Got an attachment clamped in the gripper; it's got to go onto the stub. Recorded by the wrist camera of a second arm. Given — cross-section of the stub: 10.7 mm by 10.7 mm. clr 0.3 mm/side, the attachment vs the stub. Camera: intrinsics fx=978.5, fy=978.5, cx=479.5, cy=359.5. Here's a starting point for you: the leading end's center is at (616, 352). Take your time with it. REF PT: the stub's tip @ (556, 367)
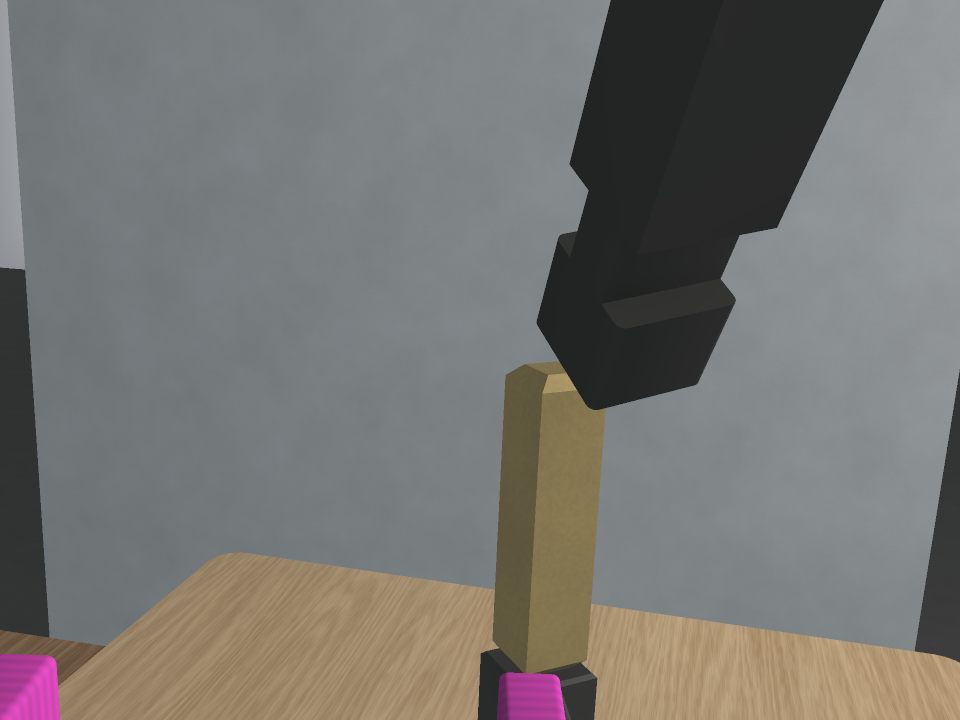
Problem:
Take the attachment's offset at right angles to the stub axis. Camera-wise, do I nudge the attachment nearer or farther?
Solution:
farther
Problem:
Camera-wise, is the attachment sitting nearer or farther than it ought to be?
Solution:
nearer
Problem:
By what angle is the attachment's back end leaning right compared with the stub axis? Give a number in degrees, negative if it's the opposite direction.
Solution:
+10
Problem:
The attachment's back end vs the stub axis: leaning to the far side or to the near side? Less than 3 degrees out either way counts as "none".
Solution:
near side
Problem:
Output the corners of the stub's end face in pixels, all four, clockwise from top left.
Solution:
(524, 363), (563, 360), (588, 371), (548, 374)
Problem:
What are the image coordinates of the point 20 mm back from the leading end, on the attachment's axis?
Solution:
(658, 234)
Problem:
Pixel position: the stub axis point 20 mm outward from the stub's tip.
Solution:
(564, 227)
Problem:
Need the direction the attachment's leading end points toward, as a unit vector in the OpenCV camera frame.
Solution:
[-0.14, 0.67, 0.73]
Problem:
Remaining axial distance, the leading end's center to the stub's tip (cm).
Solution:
0.6 cm
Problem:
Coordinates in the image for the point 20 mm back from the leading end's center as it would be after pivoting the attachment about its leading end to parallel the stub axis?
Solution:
(627, 196)
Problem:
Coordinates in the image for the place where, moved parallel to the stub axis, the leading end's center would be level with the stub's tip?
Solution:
(612, 393)
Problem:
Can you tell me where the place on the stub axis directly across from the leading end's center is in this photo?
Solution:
(558, 329)
